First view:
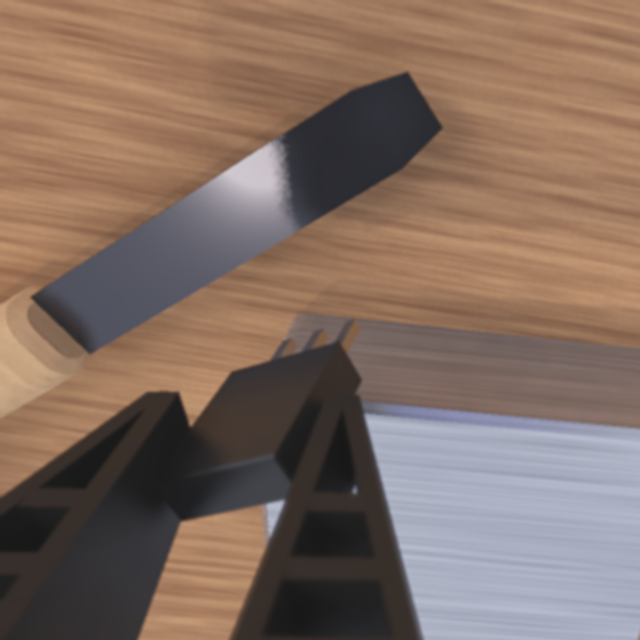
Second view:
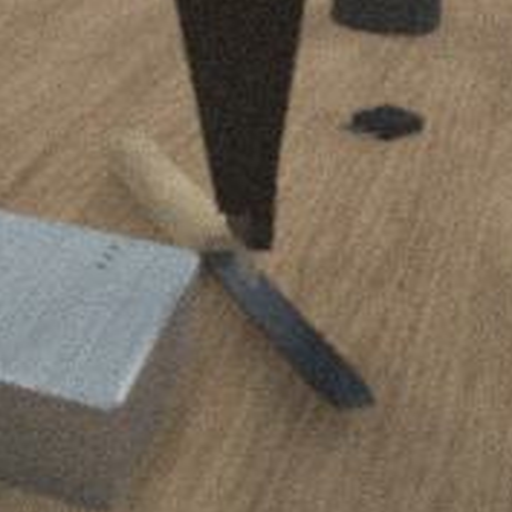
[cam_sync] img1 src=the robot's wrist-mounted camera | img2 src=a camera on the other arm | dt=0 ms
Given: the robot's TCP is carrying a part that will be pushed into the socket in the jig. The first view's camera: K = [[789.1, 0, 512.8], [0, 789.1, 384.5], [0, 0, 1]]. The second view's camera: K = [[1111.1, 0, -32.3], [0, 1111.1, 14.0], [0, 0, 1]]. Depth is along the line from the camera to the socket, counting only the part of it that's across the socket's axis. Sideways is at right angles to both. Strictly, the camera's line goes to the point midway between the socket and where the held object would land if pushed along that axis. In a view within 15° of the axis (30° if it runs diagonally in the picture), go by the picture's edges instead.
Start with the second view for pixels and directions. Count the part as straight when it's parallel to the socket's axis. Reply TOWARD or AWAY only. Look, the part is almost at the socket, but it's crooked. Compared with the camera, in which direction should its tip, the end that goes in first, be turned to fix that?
AWAY
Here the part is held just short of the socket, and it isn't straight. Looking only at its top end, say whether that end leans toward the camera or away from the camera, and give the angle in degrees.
Away from the camera, 8°
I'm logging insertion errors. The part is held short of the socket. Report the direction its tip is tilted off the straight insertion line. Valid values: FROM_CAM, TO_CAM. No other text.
TO_CAM
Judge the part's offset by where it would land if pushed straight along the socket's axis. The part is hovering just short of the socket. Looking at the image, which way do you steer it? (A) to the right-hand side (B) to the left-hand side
B
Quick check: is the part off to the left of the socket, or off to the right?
It's off to the right.
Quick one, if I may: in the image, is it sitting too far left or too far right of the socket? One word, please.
right
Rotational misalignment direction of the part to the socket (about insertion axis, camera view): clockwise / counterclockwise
counterclockwise
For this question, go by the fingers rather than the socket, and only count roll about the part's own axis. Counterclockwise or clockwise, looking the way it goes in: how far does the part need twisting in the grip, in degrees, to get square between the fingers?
clockwise, 22 degrees
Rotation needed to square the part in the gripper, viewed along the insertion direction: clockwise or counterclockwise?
Clockwise
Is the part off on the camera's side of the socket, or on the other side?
the camera's side
